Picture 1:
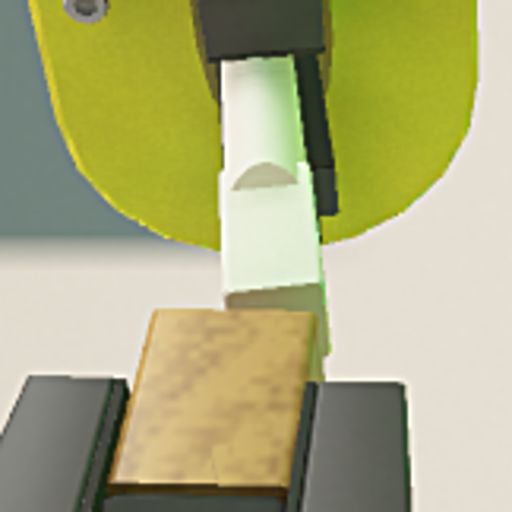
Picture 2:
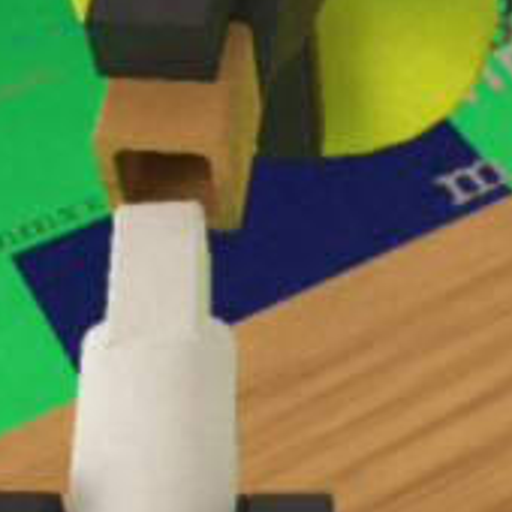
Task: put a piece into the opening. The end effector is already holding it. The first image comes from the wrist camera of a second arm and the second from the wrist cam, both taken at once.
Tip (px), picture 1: [278, 326]
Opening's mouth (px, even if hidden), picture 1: [243, 365]
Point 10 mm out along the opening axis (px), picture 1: [264, 255]
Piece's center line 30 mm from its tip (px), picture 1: [261, 109]
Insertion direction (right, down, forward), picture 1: [0.00, 0.70, -0.71]
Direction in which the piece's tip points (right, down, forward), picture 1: [0.19, 0.55, -0.81]
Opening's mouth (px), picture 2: [167, 185]
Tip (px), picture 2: [163, 234]
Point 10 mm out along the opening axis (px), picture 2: [143, 286]
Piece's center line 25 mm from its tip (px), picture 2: [153, 476]
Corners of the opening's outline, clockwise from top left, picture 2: [111, 150], [208, 155], [220, 219], [128, 214]
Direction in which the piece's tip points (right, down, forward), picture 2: [-0.12, -0.69, 0.71]
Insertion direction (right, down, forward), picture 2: [0.06, -0.82, 0.57]
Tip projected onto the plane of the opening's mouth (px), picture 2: [171, 200]
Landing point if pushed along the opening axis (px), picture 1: [271, 366]
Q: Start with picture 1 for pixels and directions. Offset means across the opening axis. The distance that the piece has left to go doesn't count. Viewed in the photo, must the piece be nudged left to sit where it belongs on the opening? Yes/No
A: Yes
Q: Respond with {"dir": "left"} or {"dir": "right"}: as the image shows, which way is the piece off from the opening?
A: {"dir": "right"}
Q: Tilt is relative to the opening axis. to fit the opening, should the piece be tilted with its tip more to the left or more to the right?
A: left
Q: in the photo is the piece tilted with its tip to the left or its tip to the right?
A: right
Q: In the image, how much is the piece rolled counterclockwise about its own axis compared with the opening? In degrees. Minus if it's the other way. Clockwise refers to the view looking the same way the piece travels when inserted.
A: -1
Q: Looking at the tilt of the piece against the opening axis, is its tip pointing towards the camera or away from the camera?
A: Towards
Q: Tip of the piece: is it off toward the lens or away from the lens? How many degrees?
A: Toward the lens, 13°
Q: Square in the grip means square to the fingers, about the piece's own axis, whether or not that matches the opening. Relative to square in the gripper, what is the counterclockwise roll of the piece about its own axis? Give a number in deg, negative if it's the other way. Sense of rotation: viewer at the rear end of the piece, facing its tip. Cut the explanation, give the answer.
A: 0
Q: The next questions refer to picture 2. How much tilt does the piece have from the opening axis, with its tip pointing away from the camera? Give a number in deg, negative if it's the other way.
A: 14
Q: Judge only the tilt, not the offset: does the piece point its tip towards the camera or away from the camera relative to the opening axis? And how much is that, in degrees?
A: Away, 14°
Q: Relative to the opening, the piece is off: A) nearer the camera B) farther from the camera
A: B
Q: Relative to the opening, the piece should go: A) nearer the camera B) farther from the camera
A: A
